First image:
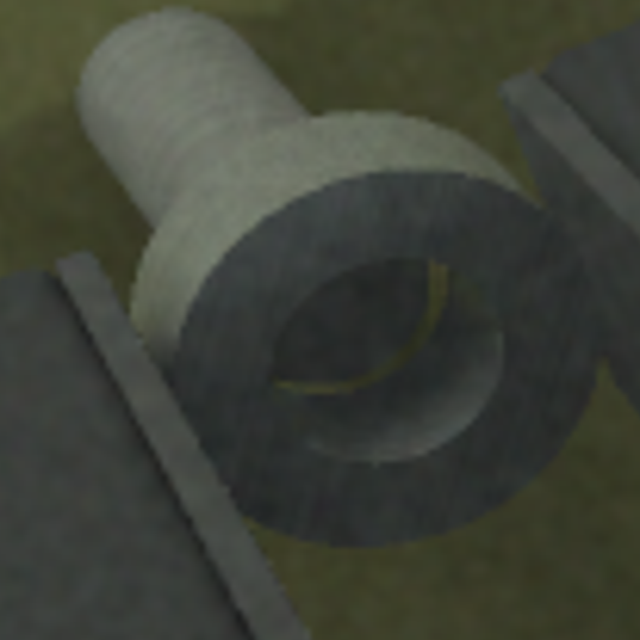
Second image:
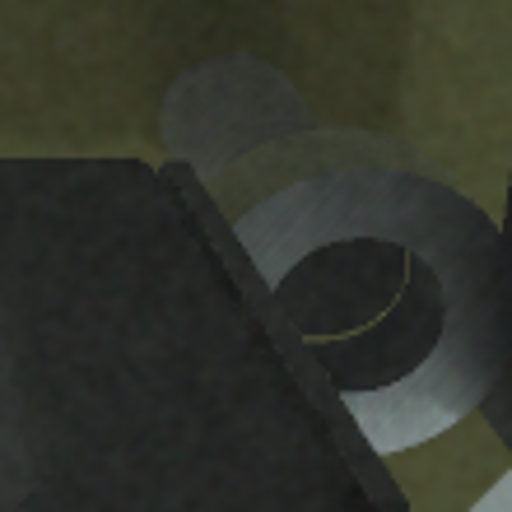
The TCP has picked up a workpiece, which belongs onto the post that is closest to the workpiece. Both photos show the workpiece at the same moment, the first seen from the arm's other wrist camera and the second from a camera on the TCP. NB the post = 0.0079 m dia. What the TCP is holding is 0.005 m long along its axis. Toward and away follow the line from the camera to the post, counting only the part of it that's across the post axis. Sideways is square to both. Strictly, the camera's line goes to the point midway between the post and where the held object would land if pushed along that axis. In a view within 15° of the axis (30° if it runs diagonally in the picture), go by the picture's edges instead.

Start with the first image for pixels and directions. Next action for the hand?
It's lined up and straight, so guide it straight on.
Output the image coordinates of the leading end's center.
(335, 295)
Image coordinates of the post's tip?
(326, 294)
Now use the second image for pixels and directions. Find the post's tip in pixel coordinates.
(327, 267)
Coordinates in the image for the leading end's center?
(324, 267)
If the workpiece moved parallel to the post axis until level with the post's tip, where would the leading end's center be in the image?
(323, 265)
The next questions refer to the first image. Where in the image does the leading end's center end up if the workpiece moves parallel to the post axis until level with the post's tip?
(333, 293)
